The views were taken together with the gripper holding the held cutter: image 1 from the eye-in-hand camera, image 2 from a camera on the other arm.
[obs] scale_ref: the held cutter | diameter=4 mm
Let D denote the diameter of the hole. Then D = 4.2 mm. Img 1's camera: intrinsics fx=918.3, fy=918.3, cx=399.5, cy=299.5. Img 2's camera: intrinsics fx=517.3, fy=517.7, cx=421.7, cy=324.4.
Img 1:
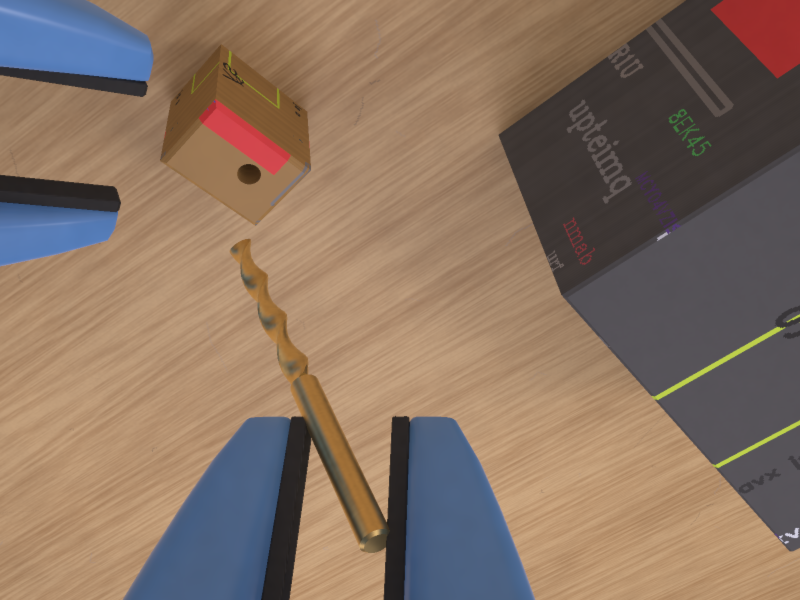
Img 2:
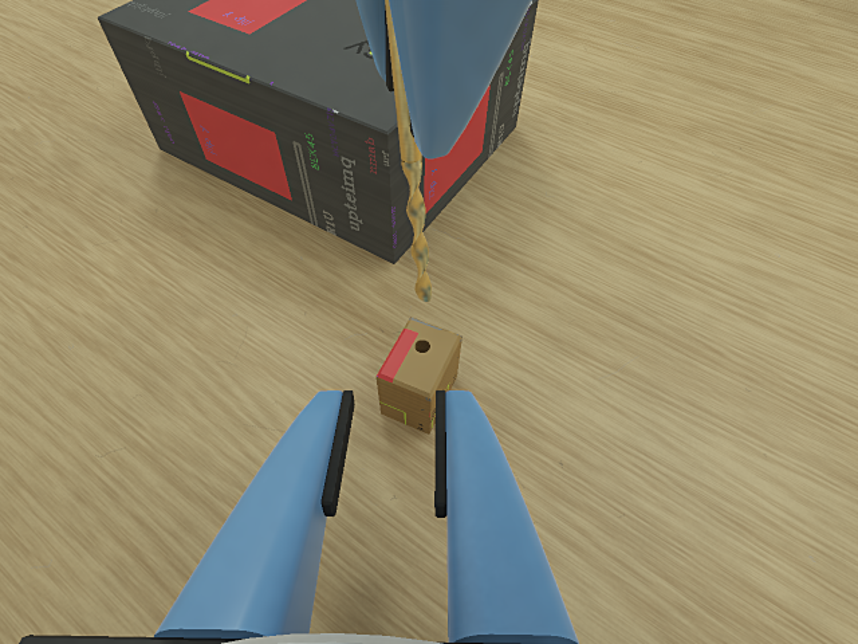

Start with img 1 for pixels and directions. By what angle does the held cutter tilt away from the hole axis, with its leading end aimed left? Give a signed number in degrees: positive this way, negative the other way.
16

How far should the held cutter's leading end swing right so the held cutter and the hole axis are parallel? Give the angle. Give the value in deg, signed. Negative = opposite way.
16

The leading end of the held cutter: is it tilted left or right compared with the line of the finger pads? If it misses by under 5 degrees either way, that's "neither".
Left

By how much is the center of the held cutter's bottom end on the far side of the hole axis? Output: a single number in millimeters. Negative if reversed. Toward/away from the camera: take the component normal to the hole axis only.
0
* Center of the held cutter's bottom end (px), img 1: (240, 246)
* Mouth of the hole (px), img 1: (249, 174)
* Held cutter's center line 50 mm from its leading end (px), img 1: (345, 474)
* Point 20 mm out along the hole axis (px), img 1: (246, 238)
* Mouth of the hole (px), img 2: (422, 346)
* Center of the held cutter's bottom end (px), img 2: (424, 298)
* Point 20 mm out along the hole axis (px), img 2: (423, 300)
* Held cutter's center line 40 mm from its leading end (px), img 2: (408, 124)
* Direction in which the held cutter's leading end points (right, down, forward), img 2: [0.07, 0.77, 0.64]
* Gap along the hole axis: 22 mm
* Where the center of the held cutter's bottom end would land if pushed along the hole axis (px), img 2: (423, 349)
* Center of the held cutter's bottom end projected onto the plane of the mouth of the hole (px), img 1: (243, 173)

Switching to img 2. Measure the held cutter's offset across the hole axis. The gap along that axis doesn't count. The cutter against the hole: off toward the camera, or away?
toward the camera
